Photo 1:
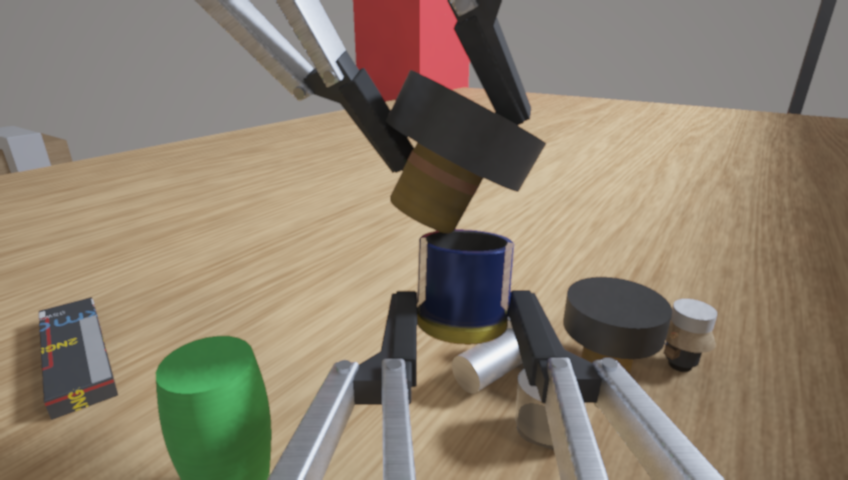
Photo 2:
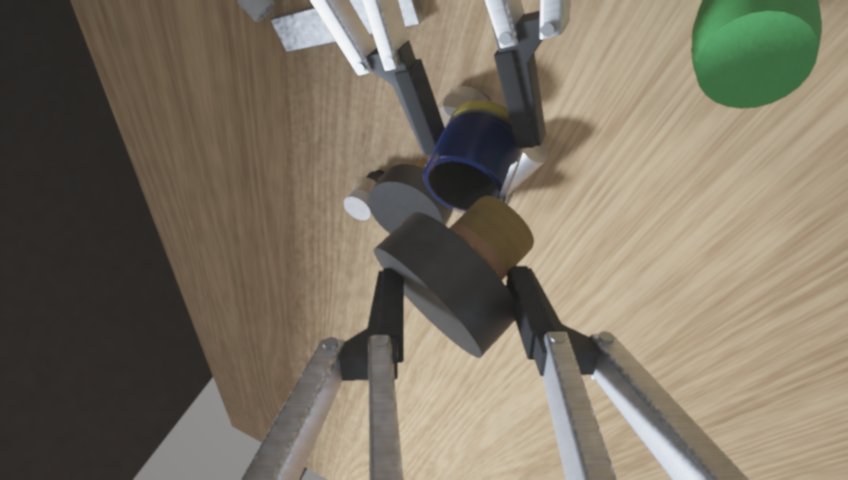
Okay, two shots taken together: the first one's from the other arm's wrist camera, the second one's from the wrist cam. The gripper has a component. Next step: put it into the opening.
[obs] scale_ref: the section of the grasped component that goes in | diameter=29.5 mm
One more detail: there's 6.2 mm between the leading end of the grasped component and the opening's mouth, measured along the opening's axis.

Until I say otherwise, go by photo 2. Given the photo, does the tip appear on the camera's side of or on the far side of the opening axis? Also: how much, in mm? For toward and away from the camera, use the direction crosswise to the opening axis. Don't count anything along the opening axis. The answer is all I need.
Far side, 2.4 mm
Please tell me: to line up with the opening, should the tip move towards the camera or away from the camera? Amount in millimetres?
Towards, 2.4 mm
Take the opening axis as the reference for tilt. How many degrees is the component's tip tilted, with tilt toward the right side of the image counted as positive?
22.3°
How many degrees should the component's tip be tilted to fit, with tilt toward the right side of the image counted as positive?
-22.3°
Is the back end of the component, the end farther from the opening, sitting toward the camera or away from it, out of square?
Away from it
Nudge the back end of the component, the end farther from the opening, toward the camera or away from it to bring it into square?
Toward the camera
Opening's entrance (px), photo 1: (466, 240)
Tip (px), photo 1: (421, 215)
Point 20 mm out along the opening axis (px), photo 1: (469, 187)
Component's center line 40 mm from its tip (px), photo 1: (469, 124)
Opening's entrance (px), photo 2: (463, 188)
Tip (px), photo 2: (507, 222)
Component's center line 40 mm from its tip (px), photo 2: (438, 290)
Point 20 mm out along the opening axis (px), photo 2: (446, 225)
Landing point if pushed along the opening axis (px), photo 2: (511, 210)
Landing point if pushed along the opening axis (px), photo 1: (420, 230)
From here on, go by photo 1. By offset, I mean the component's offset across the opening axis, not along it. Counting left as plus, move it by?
-18.0 mm
